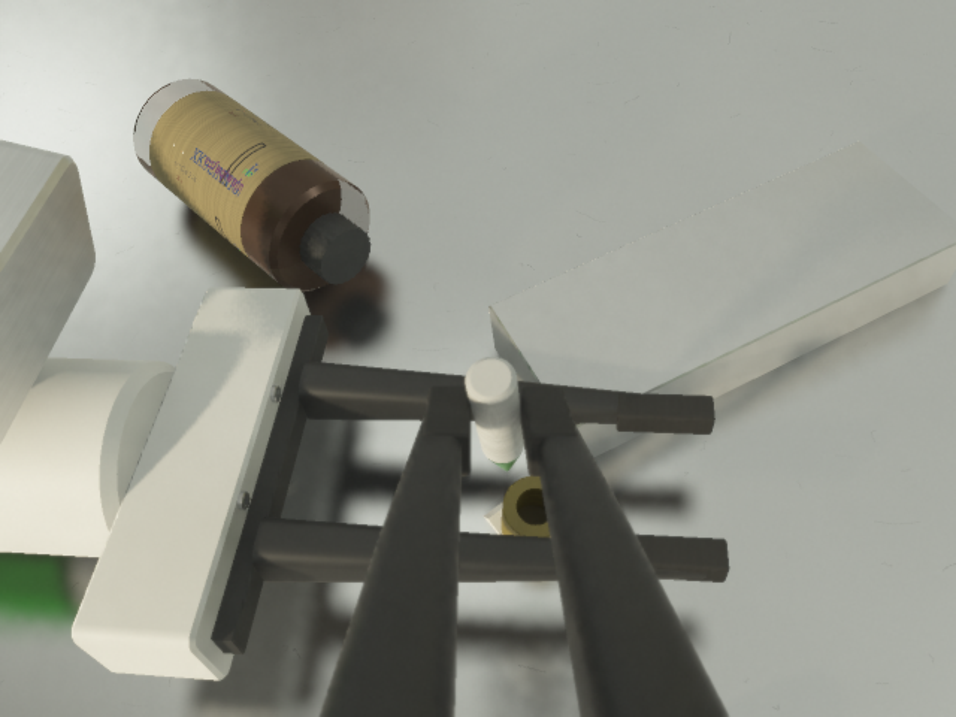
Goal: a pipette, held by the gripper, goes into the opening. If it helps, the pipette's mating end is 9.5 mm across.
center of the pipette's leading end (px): (507, 467)
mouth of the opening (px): (535, 506)
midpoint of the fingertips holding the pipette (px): (495, 404)
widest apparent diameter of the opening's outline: 39 px
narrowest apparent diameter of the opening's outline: 37 px
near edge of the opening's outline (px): (532, 525)
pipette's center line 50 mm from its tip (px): (491, 383)
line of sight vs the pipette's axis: 18.6 degrees
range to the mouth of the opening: 23.6 cm
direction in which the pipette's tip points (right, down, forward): [0.09, 0.43, 0.90]
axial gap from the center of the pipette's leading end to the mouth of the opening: 32.7 mm
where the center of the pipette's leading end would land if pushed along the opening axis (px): (503, 506)
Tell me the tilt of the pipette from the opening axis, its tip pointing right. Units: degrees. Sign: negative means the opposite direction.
4.9
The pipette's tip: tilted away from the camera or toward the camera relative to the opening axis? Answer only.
away
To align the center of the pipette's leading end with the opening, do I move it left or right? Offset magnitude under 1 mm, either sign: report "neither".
right
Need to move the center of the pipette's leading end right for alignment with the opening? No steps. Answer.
yes
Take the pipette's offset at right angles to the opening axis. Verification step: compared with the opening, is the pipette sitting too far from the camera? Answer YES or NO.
NO
